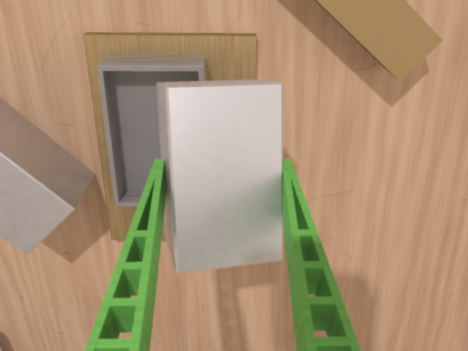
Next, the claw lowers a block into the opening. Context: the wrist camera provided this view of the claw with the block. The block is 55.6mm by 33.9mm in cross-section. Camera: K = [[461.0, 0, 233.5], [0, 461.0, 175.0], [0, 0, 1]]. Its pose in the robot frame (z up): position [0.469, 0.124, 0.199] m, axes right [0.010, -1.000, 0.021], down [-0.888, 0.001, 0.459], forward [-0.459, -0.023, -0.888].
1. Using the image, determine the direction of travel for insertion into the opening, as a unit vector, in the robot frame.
[0.00, 0.00, -1.00]
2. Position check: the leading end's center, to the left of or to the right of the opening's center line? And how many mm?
21 mm right
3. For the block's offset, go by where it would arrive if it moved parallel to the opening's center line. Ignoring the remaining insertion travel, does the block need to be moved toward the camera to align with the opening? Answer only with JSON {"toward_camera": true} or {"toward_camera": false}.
{"toward_camera": false}
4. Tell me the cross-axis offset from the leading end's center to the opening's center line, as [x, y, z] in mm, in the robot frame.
[-2.9, 22.0, 0.0]
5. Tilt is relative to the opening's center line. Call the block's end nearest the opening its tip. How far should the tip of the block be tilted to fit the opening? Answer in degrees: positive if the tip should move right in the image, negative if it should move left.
+9°
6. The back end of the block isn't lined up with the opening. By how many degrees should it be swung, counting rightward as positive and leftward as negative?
-9°
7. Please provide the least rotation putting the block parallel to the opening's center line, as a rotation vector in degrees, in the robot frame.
[-12, -14, 0]
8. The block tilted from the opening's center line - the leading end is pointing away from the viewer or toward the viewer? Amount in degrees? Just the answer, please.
17 degrees away
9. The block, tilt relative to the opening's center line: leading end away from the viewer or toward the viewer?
away
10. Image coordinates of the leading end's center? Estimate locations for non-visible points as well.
(208, 159)
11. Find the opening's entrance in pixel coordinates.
(155, 141)
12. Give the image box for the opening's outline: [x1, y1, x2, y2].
[102, 70, 201, 202]
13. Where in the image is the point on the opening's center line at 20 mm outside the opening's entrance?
(148, 162)
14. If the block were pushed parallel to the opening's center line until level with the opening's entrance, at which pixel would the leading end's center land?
(209, 134)
